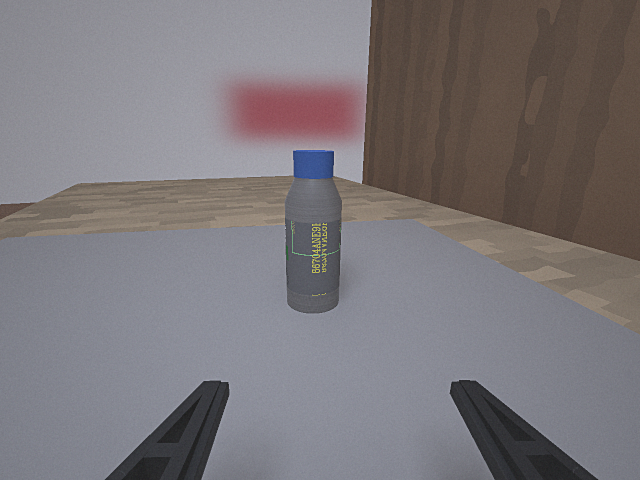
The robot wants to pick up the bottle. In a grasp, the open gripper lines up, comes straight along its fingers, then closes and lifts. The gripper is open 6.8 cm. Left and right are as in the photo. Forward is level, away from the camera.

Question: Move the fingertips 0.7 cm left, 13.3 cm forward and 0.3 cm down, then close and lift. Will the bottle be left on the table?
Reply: Yes

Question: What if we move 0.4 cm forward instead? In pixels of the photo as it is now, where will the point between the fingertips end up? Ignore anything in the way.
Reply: (339, 378)
